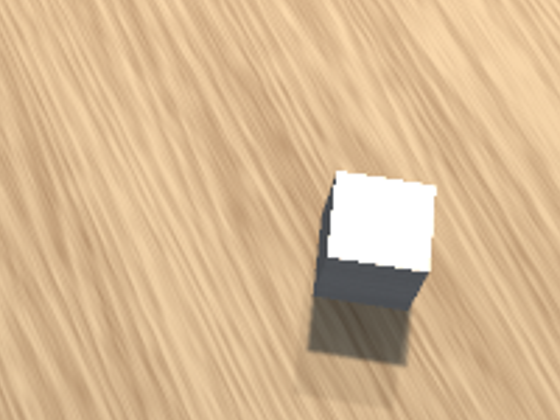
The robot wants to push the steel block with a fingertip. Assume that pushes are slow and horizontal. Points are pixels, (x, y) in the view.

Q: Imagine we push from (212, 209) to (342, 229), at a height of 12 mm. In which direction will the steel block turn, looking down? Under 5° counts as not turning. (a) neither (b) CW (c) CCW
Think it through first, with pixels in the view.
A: In the view, it goes mostly right.
The center of mass is at (373, 242). Projected to the push's height, it's at (376, 234).
The push's line passes through the center of mass.
Pushing right, through the center of mass, slides it with almost no turn.
Answer: a
